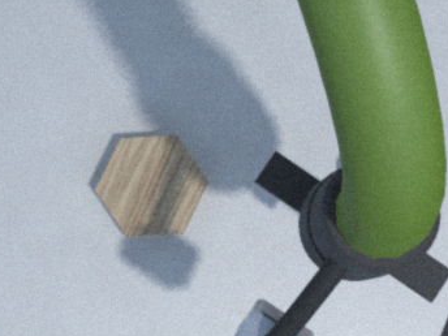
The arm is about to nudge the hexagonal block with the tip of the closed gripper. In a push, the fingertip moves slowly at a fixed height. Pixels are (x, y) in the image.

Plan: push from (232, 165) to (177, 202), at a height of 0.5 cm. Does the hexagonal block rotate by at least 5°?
Yes.

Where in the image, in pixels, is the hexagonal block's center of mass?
(151, 186)

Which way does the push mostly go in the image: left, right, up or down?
left
